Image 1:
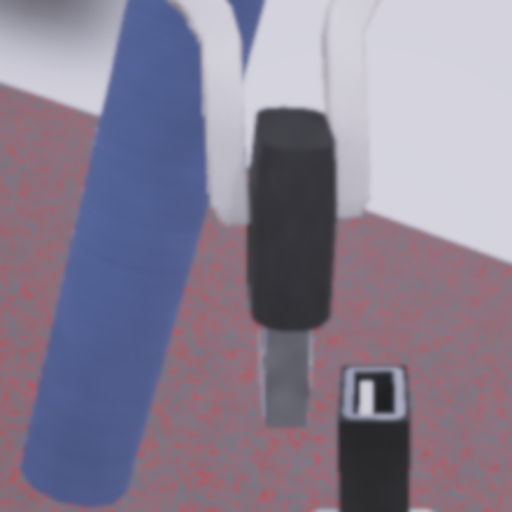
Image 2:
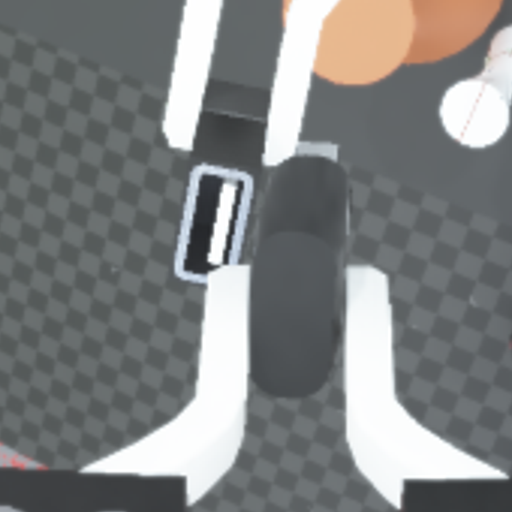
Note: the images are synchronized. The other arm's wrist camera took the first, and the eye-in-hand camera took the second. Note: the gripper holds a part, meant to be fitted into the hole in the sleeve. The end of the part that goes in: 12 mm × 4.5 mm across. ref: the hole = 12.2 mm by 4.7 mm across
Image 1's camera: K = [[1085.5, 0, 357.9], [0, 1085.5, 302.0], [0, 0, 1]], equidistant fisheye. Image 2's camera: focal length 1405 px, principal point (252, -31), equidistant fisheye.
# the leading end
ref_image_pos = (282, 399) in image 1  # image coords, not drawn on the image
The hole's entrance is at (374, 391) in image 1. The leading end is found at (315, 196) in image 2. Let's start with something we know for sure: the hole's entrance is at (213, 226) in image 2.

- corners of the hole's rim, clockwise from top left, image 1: (354, 370), (394, 370), (396, 414), (352, 414)
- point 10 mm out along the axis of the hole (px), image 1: (374, 308)
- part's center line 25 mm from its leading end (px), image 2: (296, 294)
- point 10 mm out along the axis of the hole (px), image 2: (205, 271)
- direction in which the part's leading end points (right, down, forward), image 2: [0.11, -0.19, 0.98]
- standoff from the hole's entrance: 2.1 mm
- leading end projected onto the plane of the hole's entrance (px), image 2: (315, 187)
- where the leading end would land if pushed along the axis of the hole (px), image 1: (283, 417)

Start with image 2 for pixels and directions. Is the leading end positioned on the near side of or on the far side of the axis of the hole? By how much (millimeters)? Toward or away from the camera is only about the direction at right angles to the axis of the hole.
near side, 5.9 mm

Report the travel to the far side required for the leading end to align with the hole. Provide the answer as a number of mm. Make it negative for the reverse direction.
+5.9

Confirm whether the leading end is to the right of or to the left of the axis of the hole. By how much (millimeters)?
right, 10.4 mm

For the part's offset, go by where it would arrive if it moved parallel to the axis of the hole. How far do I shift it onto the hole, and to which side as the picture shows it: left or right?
10.4 mm to the left

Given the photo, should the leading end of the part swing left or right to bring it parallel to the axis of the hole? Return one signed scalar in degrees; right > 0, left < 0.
-3.6

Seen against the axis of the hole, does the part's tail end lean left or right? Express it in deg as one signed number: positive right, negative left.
-3.6

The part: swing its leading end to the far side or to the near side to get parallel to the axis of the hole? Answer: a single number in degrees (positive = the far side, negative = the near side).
-5.2

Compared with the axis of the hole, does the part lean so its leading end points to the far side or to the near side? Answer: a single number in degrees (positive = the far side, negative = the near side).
+5.2

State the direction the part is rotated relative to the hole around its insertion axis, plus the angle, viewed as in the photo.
counterclockwise, 8.4°

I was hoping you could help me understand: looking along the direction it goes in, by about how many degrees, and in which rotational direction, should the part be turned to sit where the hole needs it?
8.4° clockwise

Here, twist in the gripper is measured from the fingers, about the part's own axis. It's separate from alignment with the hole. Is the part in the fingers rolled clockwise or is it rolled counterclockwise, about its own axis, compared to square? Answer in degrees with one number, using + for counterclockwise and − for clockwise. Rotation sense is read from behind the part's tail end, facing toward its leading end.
-2.3

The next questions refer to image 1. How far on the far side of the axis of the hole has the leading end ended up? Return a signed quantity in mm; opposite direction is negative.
-6.4
